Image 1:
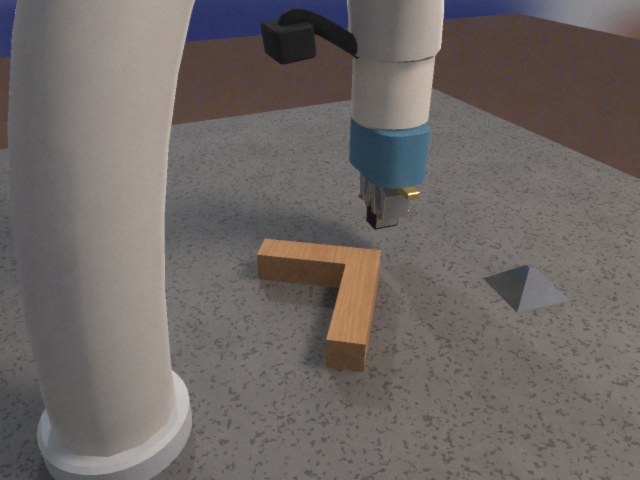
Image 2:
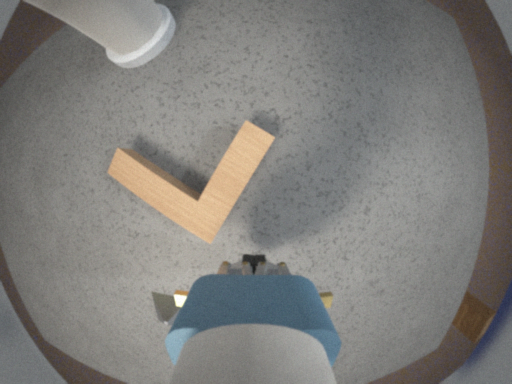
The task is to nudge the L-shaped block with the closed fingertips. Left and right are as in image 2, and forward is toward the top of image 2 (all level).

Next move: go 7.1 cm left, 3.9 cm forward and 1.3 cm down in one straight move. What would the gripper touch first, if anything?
The L-shaped block
